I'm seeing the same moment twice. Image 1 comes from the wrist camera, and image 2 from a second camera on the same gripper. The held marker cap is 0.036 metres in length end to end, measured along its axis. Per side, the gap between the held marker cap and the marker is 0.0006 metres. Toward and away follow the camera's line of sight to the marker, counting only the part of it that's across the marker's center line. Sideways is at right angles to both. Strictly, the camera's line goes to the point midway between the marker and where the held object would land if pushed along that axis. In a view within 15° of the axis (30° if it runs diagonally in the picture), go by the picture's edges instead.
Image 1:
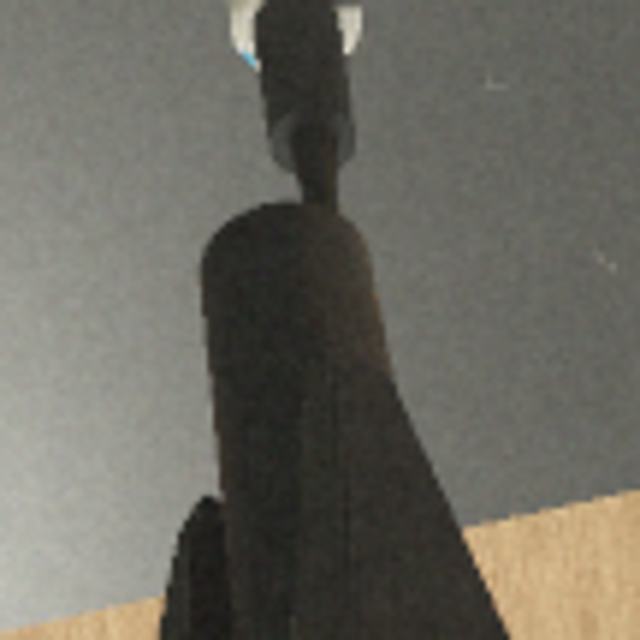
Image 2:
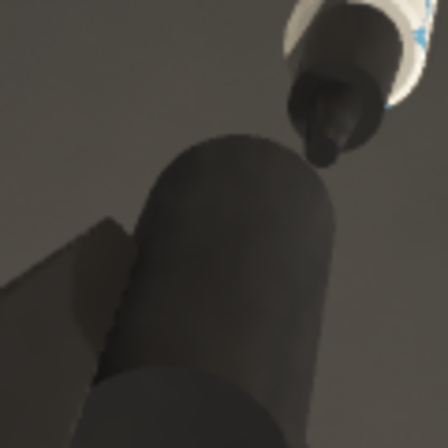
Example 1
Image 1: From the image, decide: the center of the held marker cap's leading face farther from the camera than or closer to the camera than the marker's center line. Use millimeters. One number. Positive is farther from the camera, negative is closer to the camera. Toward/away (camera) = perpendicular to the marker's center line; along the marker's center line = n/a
-3.4

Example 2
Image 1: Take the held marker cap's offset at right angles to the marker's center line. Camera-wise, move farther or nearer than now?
Farther

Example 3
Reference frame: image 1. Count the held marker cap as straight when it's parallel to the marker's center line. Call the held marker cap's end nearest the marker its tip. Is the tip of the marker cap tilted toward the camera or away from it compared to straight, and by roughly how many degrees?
Toward the camera, 2°

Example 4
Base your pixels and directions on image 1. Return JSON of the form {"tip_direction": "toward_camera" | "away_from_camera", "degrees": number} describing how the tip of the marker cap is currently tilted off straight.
{"tip_direction": "toward_camera", "degrees": 2}
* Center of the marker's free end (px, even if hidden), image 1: (325, 230)
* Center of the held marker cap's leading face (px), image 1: (284, 266)
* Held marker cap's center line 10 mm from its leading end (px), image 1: (301, 378)
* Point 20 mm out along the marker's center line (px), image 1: (354, 441)
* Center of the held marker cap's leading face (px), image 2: (239, 225)
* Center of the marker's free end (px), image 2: (321, 151)
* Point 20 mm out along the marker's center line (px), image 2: (285, 263)
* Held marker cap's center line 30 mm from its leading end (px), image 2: (182, 430)
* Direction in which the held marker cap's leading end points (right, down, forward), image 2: [-0.06, -0.15, 0.99]
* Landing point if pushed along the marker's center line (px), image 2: (255, 185)
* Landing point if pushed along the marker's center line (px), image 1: (276, 194)

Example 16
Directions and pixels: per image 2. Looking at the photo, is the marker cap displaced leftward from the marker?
Yes

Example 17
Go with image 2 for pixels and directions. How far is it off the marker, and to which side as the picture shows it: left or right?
3.0 mm to the left
